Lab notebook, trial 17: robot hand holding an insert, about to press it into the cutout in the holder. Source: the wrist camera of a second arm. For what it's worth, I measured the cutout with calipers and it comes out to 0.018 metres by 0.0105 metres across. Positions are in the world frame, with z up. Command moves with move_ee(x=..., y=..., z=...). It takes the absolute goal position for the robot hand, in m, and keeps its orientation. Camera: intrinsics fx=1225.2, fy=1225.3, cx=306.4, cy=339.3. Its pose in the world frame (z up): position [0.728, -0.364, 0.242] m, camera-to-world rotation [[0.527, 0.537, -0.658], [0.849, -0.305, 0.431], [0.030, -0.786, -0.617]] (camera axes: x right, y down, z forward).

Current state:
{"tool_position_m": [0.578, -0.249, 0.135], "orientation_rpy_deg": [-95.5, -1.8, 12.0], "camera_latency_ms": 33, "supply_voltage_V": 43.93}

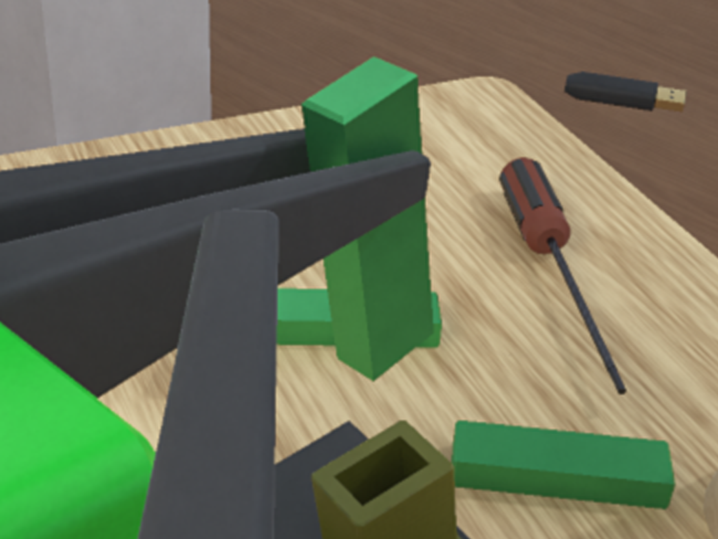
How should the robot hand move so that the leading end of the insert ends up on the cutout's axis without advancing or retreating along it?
move_ee(x=0.578, y=-0.253, z=0.134)

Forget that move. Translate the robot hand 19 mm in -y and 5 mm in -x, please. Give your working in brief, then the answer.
Now at [0.578, -0.249, 0.135]
Move by [-0.005, -0.019, 0.000]
x: 0.578 - 0.005 = 0.573
y: -0.249 - 0.019 = -0.268
z: 0.135 + 0.000 = 0.135
Answer: move_ee(x=0.573, y=-0.268, z=0.135)
